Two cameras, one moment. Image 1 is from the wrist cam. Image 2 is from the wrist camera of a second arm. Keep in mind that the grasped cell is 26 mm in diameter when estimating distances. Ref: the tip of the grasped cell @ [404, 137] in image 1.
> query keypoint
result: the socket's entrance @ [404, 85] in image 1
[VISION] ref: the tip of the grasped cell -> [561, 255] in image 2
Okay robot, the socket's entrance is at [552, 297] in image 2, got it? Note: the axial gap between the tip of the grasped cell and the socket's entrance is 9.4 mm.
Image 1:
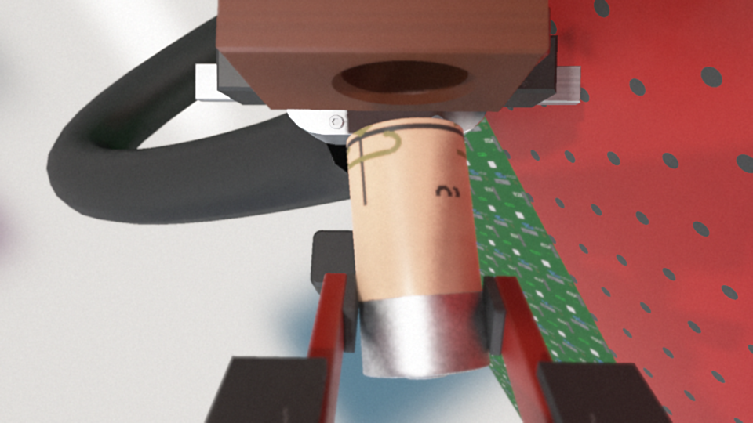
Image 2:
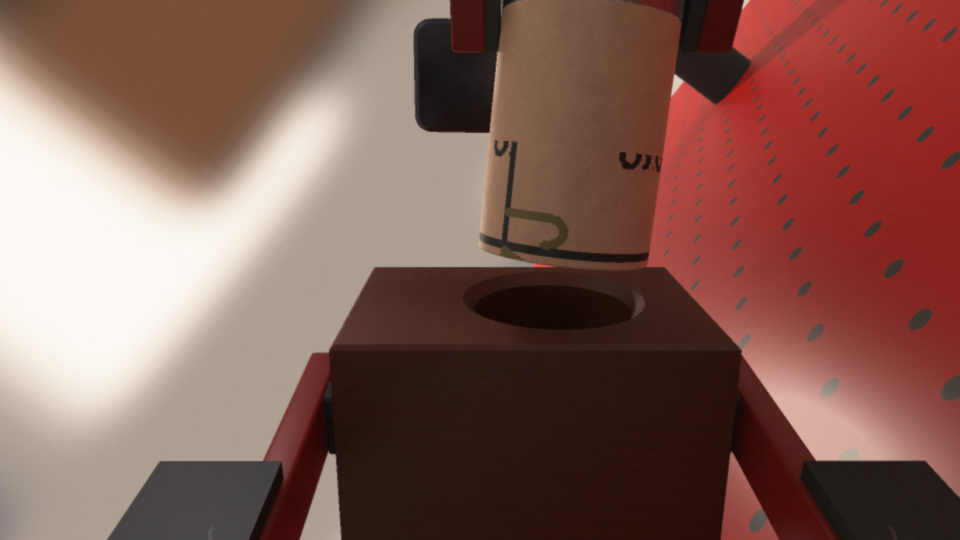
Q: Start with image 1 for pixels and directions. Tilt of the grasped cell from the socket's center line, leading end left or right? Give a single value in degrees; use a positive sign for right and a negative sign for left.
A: -6

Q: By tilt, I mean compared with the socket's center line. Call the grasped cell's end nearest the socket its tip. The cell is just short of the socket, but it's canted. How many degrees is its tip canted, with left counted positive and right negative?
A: +6°

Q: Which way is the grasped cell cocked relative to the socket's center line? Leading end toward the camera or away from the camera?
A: away

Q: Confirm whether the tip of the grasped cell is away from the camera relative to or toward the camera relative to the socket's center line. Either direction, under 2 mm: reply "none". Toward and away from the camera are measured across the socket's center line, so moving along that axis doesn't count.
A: away
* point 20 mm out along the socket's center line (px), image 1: [403, 180]
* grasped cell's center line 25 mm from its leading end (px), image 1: [415, 248]
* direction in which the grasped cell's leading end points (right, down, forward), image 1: [-0.08, -0.98, 0.19]
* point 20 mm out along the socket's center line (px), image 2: [556, 179]
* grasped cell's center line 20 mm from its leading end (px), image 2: [577, 124]
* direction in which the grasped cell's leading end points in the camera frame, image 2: [-0.10, 0.98, 0.16]
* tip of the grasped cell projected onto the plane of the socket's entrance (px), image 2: [560, 313]
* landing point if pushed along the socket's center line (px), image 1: [405, 96]

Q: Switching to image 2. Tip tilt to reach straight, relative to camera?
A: 7° away from the camera.

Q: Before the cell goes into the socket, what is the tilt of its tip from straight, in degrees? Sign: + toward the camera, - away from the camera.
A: +7°
